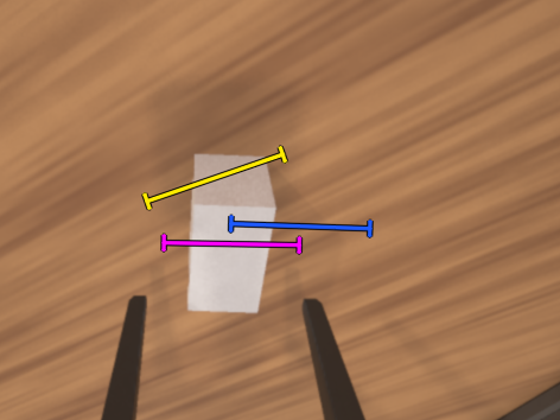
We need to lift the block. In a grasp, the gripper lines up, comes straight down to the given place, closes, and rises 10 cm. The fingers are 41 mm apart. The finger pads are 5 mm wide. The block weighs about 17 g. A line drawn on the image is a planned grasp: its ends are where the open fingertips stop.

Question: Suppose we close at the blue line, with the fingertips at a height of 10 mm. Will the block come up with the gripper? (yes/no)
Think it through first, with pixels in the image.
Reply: Open fingertips: (231, 223) and (369, 228)
Way in: a finger hits the block at (234, 249).
Answer: no
